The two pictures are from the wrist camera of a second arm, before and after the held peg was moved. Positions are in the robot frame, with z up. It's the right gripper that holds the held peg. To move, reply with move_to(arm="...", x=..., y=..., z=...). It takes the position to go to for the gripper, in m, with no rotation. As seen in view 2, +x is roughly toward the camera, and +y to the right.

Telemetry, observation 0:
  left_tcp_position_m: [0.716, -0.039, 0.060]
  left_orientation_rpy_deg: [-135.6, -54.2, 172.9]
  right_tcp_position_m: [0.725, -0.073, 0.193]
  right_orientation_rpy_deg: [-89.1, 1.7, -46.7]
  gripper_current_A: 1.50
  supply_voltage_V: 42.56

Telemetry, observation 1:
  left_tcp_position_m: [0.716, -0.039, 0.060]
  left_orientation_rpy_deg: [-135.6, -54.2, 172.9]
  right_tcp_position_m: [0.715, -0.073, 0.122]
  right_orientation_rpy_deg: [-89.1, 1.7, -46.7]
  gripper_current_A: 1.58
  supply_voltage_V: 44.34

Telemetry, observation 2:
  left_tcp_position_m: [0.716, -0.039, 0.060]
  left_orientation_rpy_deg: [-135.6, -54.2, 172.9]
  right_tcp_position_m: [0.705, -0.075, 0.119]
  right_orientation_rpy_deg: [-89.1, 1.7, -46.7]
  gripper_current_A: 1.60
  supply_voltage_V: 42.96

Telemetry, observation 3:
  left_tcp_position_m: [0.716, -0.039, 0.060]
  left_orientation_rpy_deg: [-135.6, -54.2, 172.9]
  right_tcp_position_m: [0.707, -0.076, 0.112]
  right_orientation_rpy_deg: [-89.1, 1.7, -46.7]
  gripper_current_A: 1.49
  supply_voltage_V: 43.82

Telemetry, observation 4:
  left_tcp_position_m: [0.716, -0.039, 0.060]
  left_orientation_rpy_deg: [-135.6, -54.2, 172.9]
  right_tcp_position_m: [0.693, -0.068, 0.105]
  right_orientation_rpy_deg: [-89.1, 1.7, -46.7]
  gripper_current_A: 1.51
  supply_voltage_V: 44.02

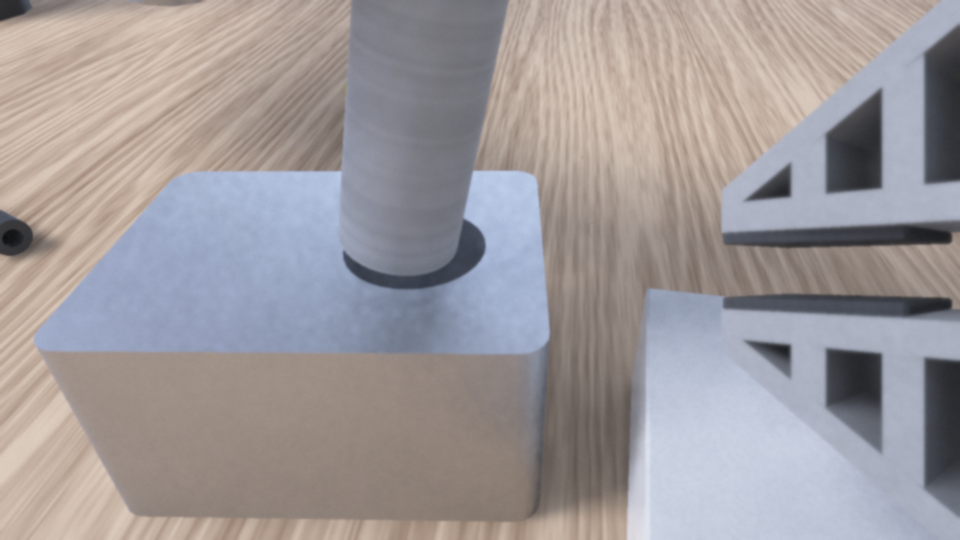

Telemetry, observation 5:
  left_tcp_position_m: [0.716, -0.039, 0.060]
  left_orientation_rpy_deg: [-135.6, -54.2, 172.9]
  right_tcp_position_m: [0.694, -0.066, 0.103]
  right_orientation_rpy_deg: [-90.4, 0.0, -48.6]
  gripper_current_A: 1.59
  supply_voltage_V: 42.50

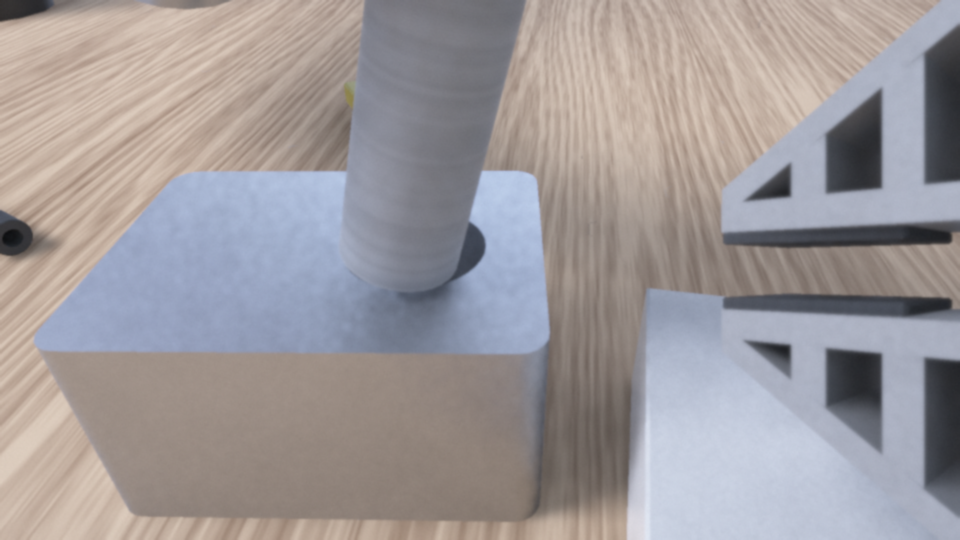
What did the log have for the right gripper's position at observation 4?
[0.693, -0.068, 0.105]
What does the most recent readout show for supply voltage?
42.50 V
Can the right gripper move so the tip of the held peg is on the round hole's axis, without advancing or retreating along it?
move_to(arm="right", x=0.688, y=-0.064, z=0.103)
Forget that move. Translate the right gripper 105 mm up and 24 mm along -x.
move_to(arm="right", x=0.670, y=-0.066, z=0.208)
